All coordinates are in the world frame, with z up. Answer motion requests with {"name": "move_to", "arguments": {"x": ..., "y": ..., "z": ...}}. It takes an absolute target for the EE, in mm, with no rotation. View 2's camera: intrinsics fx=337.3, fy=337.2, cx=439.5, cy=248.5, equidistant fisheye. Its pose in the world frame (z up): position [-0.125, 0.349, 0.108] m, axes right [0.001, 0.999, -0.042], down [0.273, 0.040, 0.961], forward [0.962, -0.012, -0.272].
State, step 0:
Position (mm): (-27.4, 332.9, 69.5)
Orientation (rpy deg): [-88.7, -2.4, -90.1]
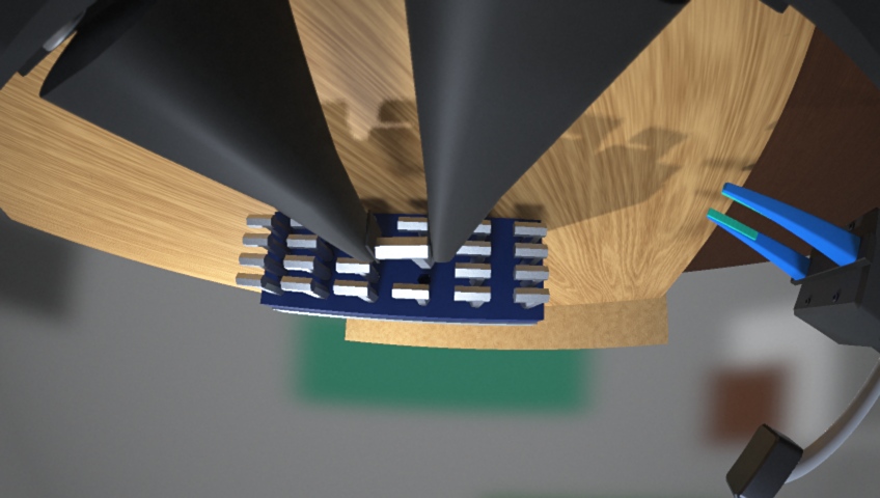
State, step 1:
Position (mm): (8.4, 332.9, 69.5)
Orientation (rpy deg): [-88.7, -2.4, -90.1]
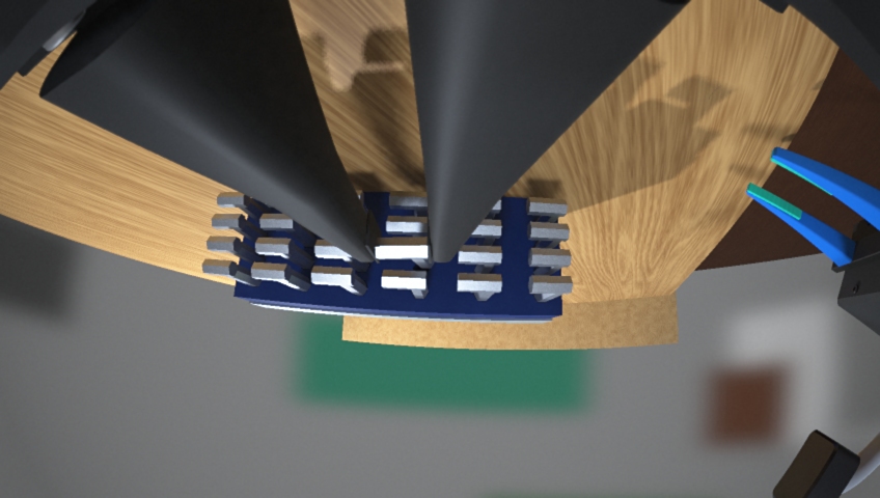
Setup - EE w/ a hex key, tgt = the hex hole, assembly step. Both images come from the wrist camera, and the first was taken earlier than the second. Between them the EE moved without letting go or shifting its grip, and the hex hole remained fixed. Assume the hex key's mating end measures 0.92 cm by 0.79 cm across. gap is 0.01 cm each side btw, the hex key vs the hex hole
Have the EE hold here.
{"name": "move_to", "arguments": {"x": 8.4, "y": 332.9, "z": 69.5}}

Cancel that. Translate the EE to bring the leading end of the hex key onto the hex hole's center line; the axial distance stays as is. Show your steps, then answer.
Now at (8.4, 332.9, 69.5)
Move by (0.0, -3.7, -0.1)
x: 8.4 + 0.0 = 8.4
y: 332.9 - 3.7 = 329.2
z: 69.5 - 0.1 = 69.4
Final answer: {"name": "move_to", "arguments": {"x": 8.4, "y": 329.2, "z": 69.4}}

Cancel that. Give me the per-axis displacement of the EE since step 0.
(35.8, 0.0, 0.0)
